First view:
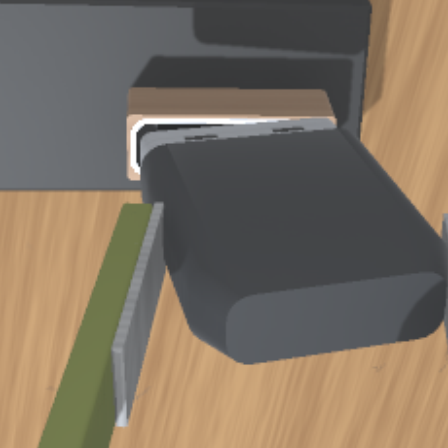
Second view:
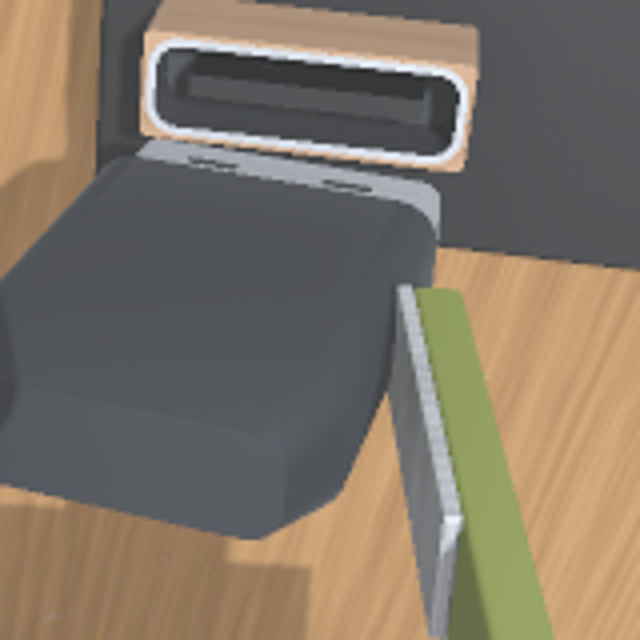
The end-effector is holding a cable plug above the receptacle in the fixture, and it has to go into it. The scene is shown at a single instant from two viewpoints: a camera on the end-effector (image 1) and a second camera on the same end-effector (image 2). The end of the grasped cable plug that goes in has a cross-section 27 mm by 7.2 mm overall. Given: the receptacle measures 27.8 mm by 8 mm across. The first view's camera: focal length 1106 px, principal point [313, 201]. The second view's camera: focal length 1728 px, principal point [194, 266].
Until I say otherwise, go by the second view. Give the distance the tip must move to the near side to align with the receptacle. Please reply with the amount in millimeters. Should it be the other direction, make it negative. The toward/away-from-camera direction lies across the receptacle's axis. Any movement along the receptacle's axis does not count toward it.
5

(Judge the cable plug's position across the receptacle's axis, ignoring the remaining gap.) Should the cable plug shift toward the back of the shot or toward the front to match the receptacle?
Toward the front

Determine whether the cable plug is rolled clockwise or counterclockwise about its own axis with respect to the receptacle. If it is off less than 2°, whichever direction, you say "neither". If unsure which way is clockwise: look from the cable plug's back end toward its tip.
neither

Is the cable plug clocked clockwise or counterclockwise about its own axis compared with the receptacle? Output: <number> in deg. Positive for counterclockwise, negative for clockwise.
2

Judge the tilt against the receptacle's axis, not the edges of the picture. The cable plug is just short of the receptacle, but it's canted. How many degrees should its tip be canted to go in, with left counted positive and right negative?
+10°

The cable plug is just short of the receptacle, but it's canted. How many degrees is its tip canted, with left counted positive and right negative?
-10°
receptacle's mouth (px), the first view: [231, 148]
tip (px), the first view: [238, 147]
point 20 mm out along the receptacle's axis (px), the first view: [241, 212]
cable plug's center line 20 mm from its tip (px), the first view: [278, 213]
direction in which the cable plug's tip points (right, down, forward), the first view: [-0.30, -0.45, 0.84]
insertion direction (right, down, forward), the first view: [-0.13, -0.46, 0.88]
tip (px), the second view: [287, 196]
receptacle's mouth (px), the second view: [304, 101]
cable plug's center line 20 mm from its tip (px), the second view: [218, 298]
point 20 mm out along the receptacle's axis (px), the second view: [282, 192]
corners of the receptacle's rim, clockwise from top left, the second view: [157, 44], [462, 78], [451, 158], [153, 124]
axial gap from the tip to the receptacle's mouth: 10 mm
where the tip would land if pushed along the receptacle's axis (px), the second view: [298, 150]
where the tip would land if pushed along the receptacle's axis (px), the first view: [233, 117]
